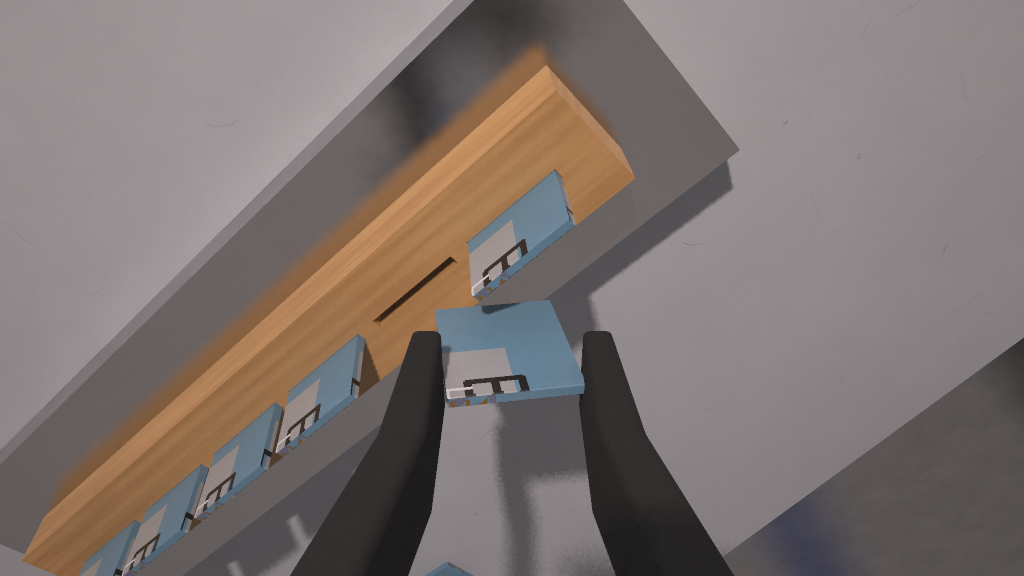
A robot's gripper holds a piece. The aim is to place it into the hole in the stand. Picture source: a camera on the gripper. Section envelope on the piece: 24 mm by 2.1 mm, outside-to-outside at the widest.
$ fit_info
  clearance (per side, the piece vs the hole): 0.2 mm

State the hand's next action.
Tilt the piece's rear end 4° to the left and 9° further from the camera, pivoting on its leading end. Turn it 42° anticlockwise, as seen from its rear end. Move the piece 17 mm to the left and 2 mm further from the camera. Then push it straight in.
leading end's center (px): (492, 308)
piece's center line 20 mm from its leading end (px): (507, 359)
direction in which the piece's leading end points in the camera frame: [-0.16, -0.44, 0.88]
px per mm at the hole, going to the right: 4.6
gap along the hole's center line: 10 mm
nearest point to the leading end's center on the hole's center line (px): (413, 319)
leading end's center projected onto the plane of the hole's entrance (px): (490, 282)
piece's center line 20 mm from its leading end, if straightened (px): (499, 372)
